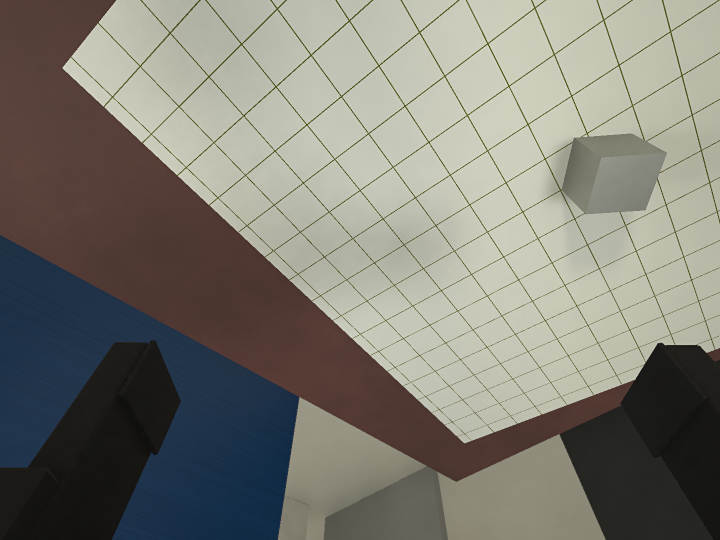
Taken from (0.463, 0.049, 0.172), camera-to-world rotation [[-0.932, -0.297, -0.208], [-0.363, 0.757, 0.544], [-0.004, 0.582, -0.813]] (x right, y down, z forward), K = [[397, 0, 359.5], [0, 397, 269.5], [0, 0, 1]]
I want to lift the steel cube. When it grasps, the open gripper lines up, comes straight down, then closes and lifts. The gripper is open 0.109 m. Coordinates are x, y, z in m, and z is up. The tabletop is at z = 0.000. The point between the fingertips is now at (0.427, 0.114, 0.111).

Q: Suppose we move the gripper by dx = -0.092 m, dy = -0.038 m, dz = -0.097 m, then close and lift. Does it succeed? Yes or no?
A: Yes

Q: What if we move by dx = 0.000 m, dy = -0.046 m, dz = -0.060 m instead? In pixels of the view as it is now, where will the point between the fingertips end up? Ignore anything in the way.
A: (452, 115)

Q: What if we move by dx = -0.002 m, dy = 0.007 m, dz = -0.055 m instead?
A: (386, 263)

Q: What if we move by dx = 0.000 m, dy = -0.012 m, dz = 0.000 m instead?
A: (426, 339)

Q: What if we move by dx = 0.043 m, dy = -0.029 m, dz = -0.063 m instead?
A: (295, 113)

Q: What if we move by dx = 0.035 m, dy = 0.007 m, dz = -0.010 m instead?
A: (259, 321)

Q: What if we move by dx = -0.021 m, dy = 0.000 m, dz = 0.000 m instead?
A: (480, 393)
